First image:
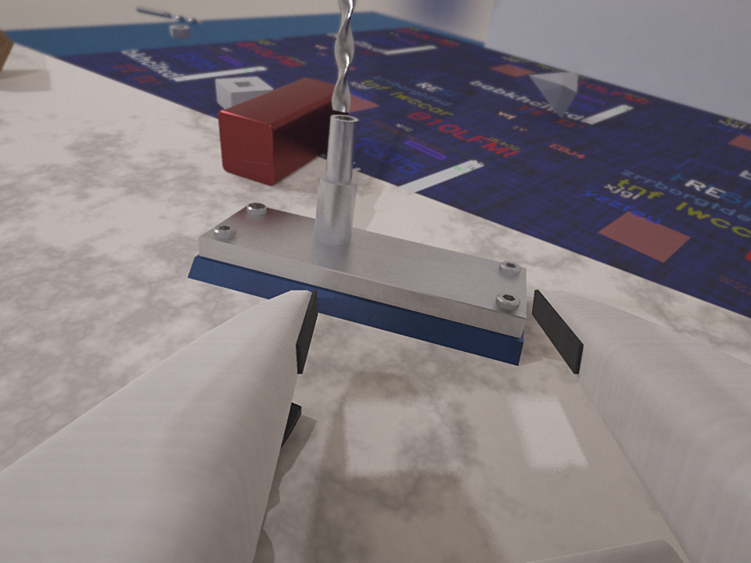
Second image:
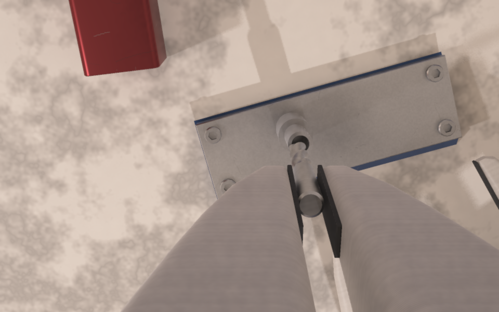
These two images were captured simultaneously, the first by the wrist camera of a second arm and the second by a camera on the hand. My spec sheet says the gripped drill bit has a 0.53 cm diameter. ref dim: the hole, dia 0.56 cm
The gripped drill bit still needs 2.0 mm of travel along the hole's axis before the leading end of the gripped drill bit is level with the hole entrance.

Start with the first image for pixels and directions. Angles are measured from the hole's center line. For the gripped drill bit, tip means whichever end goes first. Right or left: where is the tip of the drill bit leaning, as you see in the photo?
right

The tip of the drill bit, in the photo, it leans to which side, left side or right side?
right
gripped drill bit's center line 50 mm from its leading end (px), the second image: [305, 183]
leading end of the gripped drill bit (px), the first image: [340, 110]
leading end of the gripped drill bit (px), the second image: [297, 147]
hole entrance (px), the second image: [300, 144]
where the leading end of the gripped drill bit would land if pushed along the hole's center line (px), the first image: [339, 117]

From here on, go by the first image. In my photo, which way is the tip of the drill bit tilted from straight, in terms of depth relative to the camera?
Toward the camera

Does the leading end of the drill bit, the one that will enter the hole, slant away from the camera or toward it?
toward
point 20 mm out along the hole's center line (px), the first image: [352, 41]
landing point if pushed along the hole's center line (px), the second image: [296, 146]
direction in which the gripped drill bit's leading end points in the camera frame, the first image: [-0.10, 0.88, 0.46]
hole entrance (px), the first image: [344, 118]
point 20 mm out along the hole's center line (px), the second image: [307, 155]
